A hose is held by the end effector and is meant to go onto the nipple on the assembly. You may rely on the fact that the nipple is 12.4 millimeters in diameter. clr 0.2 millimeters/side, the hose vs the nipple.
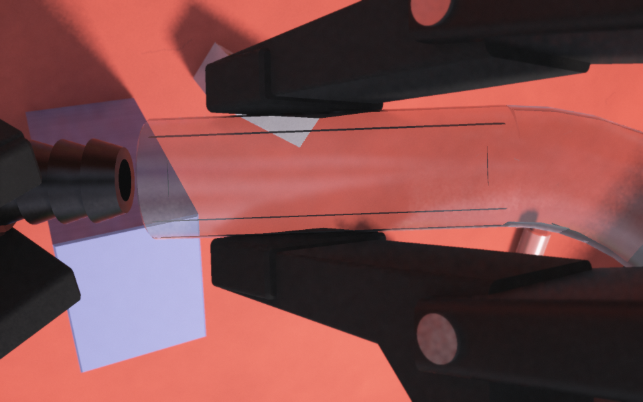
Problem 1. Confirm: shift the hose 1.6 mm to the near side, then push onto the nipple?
Yes. It's already straight, so go ahead.
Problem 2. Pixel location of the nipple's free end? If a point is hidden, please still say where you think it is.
(125, 180)
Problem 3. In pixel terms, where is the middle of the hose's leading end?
(153, 179)
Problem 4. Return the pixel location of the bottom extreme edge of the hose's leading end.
(156, 239)
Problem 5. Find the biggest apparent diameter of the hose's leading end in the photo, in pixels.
121 px
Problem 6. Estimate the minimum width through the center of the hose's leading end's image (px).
34 px
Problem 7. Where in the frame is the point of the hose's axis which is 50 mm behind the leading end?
(491, 166)
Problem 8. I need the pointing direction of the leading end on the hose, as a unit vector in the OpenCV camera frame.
[-1.00, 0.04, 0.01]
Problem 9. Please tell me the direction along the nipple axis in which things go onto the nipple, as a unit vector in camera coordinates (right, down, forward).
[-1.00, 0.02, -0.01]
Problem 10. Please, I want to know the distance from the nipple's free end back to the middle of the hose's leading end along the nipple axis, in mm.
3.7 mm
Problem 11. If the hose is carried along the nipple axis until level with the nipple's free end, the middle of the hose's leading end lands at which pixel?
(128, 179)
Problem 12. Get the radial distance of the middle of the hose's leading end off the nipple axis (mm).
1.6 mm
